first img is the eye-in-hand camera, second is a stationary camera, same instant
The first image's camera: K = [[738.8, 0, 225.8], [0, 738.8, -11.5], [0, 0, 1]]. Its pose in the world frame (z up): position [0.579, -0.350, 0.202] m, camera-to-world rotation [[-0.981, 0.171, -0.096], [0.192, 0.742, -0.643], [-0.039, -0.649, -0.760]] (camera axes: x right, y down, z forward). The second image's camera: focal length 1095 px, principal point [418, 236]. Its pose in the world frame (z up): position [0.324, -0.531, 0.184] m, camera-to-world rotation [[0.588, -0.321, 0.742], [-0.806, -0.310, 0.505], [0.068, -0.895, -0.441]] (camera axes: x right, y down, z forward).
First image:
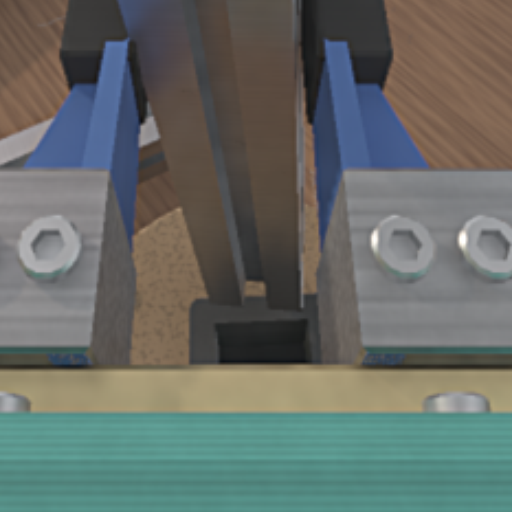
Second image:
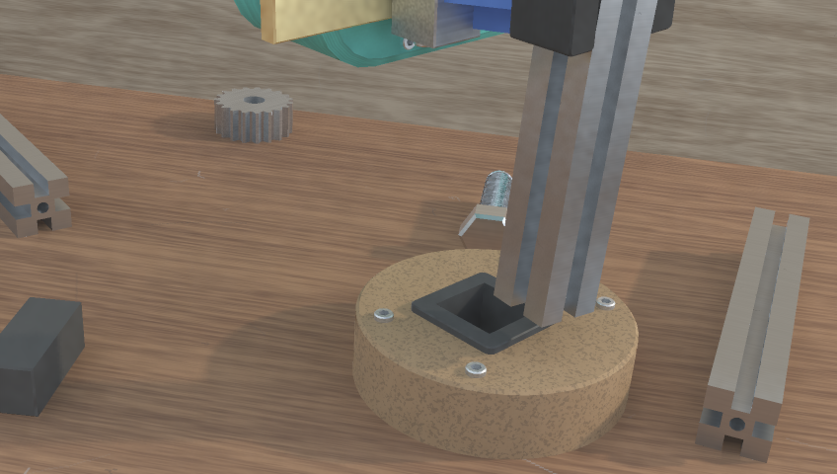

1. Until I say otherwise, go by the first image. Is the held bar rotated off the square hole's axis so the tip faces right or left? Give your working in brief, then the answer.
Tip at [259, 262]
50 mm back along its center line: [244, 153]
If it were straight, that would be at [257, 157]
The difference has a component of 13.6 px left
At about 5.72 px/mm, that's 13.6 / 5.72 = 2.4 mm
Its tail end leans asin(2.4 / 50) = 3° that way, so its tip points right
Final answer: Right
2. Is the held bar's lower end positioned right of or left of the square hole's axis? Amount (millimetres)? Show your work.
Tip at [259, 262], square hole at [264, 372]
Gap along the axis ≈ 10.5 mm
Pushed straight in, it lands at [259, 278]
Its miss has a component of 4.3 px left
Scale that way ≈ 4.39 px/mm
Offset = 4.3 / 4.39 = 1.0 mm
Final answer: 1.0 mm left
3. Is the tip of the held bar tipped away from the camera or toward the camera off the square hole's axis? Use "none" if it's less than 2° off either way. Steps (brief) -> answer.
Tip at [259, 262]
50 mm back along its center line: [244, 153]
If it were straight, that would be at [257, 157]
The difference has a component of 3.3 px away from the camera
At about 5.18 px/mm, that's 3.3 / 5.18 = 0.6 mm
Its tail end leans asin(0.6 / 50) = 1° that way, so its tip points toward the camera
Final answer: none
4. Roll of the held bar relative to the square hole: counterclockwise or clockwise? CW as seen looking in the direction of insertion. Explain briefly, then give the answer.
Across its tip, its midline runs from [215, 259] to [303, 265]
Matched to the square hole, that would run from [215, 265] to [303, 259]
So it's rolled about 8° clockwise
Final answer: Clockwise
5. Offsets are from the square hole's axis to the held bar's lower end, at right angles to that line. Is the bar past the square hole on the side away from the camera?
Yes
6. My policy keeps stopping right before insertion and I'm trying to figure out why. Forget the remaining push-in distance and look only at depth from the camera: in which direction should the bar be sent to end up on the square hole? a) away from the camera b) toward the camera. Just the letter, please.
b
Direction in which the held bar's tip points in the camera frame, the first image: [0.09, 0.66, 0.75]
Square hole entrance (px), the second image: [486, 307]
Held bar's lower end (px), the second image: [543, 303]
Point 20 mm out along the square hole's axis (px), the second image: [493, 246]
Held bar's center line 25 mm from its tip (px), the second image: [558, 222]
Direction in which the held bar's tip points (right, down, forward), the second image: [-0.11, 0.90, 0.42]
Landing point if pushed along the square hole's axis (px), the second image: [539, 335]
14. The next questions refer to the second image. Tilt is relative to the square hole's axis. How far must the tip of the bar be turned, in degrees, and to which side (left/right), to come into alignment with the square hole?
2 degrees, right
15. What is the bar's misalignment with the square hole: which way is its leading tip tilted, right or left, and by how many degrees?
Left, 2 degrees
